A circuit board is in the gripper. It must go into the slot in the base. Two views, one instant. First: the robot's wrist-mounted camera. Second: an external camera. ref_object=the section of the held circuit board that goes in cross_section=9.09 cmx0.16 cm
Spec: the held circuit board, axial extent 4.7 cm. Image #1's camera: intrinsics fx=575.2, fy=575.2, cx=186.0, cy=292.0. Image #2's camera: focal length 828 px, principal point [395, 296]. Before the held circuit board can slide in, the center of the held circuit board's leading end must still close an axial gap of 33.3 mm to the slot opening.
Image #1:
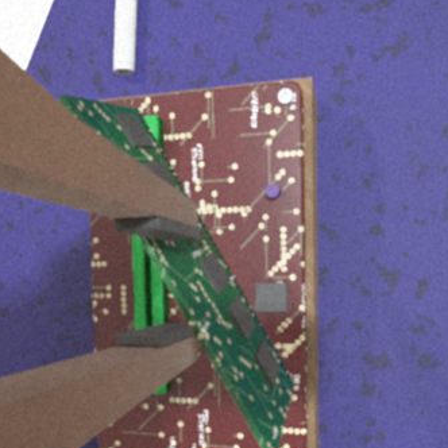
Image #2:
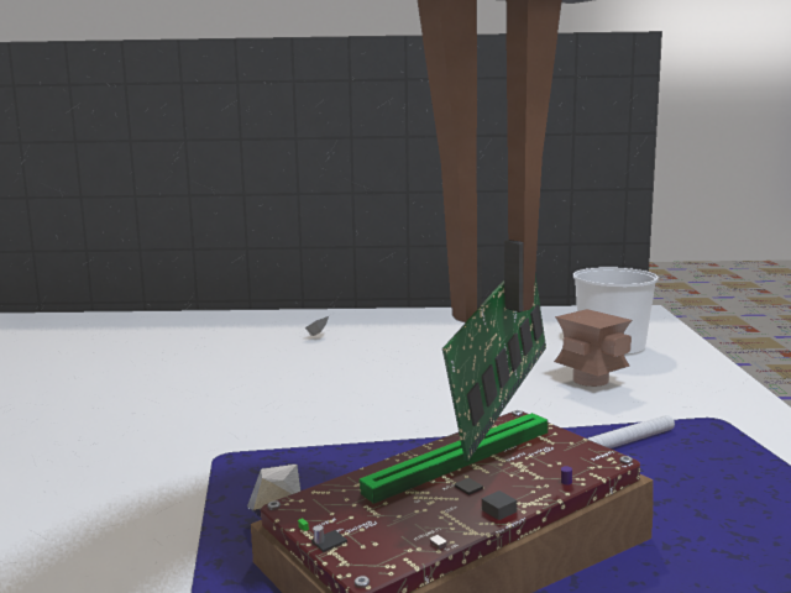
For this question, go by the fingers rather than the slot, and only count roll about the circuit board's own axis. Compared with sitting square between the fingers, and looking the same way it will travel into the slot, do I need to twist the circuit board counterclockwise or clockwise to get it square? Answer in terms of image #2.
clockwise

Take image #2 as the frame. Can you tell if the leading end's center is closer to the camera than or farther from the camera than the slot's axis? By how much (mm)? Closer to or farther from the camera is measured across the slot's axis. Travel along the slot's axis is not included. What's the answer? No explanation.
25.0 mm closer

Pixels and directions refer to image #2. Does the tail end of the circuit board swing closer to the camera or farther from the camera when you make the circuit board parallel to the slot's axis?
Farther

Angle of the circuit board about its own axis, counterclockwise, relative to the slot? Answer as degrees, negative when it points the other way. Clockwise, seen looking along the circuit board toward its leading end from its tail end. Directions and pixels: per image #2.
+27
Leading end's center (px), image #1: [216, 249]
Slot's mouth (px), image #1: [147, 257]
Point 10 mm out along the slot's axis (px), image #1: [137, 257]
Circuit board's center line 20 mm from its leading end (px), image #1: [199, 261]
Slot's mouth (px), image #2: [459, 447]
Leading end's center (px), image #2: [509, 398]
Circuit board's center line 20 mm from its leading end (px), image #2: [502, 355]
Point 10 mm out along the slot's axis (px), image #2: [457, 427]
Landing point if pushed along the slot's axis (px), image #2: [512, 472]
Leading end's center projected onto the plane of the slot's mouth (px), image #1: [238, 248]

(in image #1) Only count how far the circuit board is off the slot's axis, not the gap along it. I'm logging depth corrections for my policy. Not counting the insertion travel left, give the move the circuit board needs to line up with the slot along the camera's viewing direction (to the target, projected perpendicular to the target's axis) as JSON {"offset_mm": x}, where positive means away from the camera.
{"offset_mm": 33.8}

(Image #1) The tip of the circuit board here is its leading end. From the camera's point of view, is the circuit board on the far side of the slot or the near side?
The near side

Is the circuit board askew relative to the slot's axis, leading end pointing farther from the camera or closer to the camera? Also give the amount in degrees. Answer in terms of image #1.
1° farther

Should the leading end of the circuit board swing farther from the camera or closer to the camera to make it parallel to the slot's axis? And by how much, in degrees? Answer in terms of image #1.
1° closer
